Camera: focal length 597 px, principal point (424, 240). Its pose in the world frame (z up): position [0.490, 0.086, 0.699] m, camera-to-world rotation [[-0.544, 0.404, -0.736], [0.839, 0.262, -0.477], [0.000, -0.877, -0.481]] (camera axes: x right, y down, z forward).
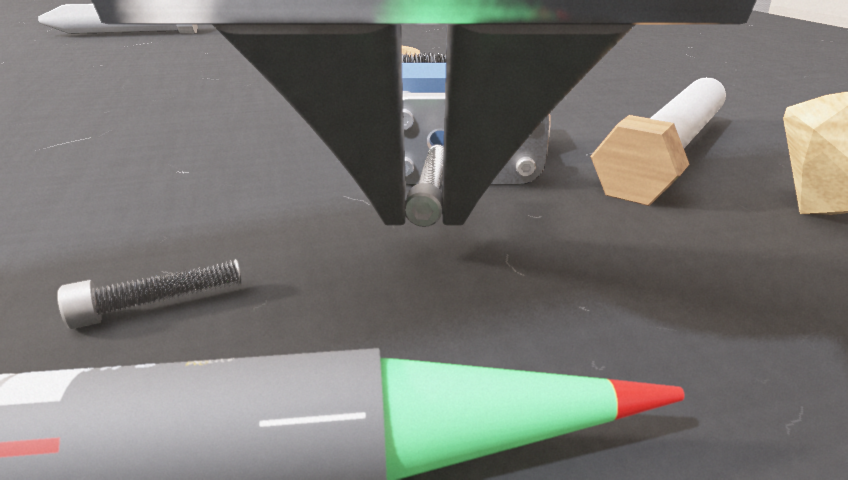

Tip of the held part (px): (438, 154)
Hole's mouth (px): (439, 141)
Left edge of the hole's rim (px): (429, 141)
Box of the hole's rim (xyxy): [429, 131, 449, 150]
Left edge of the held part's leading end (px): (428, 154)
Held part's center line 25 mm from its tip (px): (425, 200)
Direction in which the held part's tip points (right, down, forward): [0.13, -0.50, 0.85]
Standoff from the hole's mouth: 10 mm
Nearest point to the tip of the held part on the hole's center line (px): (440, 154)
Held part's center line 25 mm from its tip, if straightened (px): (440, 197)
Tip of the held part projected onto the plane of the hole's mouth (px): (437, 141)
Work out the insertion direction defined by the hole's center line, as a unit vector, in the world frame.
[-0.84, -0.54, 0.00]
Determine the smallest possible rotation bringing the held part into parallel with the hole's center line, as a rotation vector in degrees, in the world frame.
[1, -1, 7]
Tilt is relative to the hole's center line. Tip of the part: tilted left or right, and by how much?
Right by 7°
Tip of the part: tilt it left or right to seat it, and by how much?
Left by 7°
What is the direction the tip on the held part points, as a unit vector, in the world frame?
[-0.90, -0.43, 0.03]
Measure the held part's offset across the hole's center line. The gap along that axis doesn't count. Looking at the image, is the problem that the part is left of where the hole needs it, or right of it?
It's left of it.
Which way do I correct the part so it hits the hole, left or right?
right
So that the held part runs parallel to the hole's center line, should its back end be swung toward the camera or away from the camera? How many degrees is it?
Toward, 1°
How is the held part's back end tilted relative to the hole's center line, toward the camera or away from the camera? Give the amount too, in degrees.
Away, 1°
